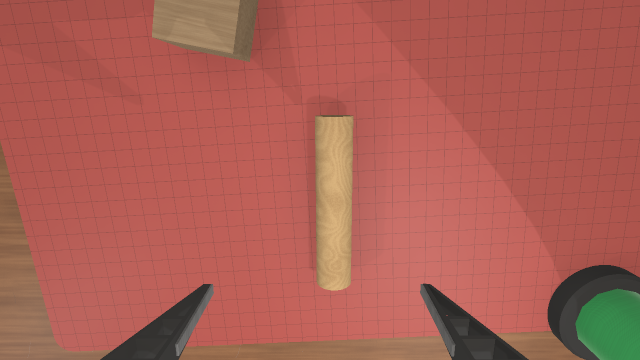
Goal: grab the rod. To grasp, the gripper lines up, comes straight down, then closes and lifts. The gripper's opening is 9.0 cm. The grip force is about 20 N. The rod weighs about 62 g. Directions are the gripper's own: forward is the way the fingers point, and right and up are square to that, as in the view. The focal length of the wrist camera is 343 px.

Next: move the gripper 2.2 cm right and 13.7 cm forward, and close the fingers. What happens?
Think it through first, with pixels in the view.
Open fingertips: (292, 198) and (401, 198)
Their height above the table: 1.8 cm
Way in: clear.
The fingers overlap it by 1.2 cm from their tips.
Width at the pads: 2.9 cm
Once gripped, the pads press on it about 10° from head-on.
Weight: about 62 g
Center of mass: (333, 203), 0.5 cm horizontally from the middle of where it's gripped
The pads can hold that.
Answer: It's held firmly, and lifts cleanly.

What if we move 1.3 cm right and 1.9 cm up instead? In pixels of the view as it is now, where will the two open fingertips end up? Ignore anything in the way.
(241, 248) and (454, 248)

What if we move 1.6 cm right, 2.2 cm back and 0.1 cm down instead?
(237, 322) and (478, 322)
